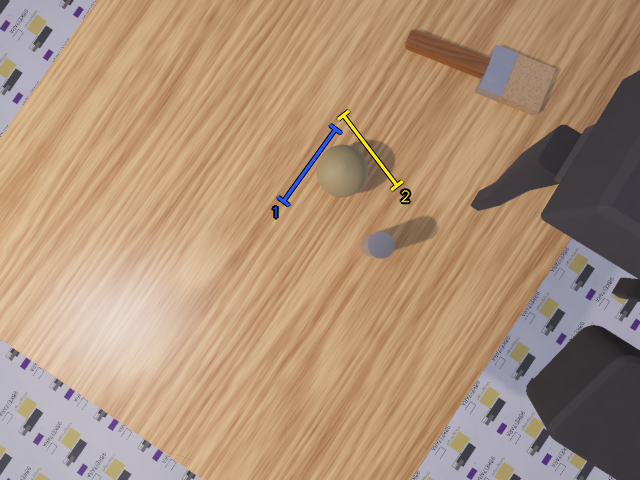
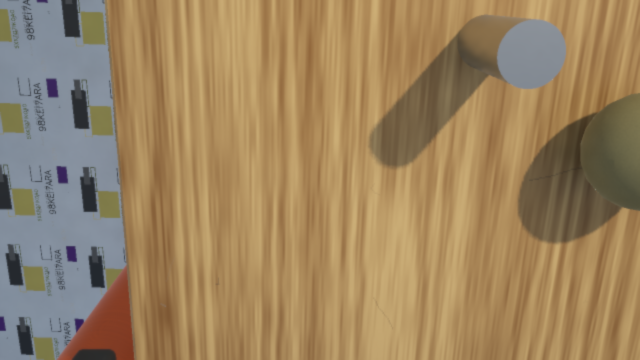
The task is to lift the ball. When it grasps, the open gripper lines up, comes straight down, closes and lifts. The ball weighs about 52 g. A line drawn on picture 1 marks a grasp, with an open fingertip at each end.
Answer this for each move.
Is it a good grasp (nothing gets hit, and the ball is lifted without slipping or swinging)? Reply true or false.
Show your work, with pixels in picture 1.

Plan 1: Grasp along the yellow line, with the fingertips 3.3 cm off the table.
Open fingertips: (343, 115) and (397, 185)
Way in: clear.
Between the pads: nothing. They close 0.3 cm to the side of it.
Answer: false
